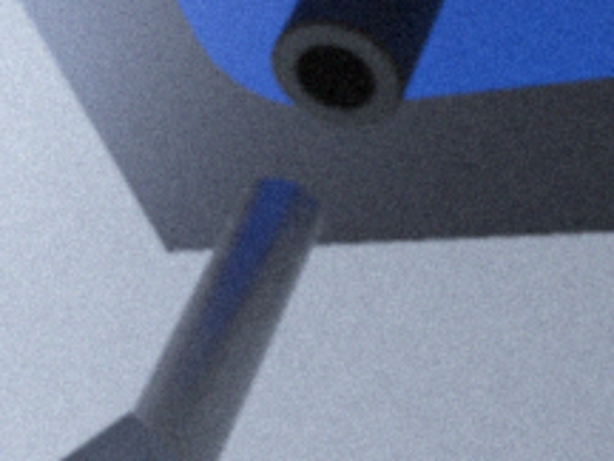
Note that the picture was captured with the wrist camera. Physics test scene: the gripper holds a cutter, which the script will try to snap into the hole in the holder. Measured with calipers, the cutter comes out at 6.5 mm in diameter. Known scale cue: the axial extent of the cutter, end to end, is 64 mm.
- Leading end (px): (285, 203)
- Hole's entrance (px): (335, 77)
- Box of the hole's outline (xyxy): [294, 43, 376, 110]
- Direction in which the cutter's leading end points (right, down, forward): [0.40, -0.61, 0.68]
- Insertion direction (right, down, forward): [0.40, -0.61, 0.68]
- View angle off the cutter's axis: 49°
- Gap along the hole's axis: 11.2 mm
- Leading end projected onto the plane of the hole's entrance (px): (329, 110)
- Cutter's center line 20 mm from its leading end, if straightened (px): (187, 408)
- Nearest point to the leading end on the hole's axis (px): (289, 171)
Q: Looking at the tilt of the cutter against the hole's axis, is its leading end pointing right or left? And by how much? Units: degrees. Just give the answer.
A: 0°
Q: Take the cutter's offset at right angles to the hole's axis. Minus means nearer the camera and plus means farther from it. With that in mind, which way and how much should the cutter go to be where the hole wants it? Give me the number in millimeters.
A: -3.6 mm
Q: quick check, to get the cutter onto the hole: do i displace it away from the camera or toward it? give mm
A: toward the camera, 3.6 mm
